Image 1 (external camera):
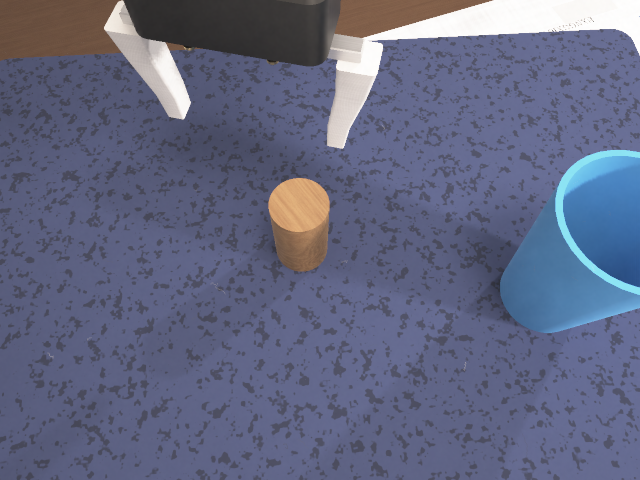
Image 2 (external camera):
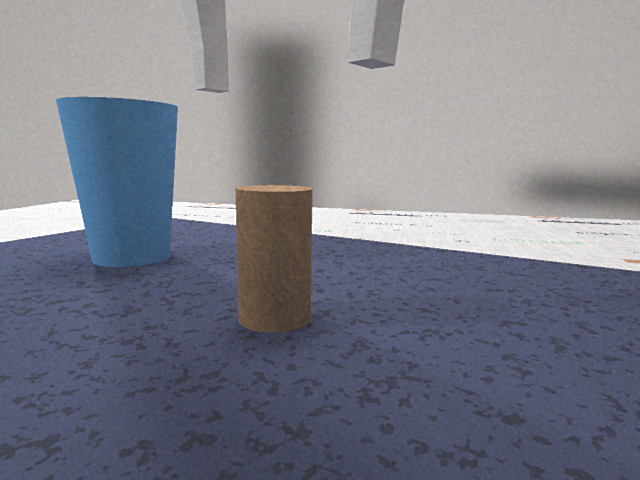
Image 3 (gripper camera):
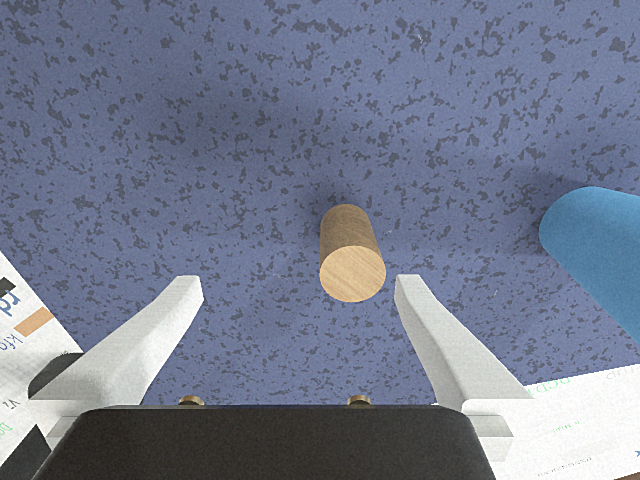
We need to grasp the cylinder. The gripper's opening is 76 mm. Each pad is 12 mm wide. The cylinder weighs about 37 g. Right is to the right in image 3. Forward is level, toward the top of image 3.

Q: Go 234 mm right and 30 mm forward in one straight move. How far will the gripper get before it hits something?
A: About 115 mm
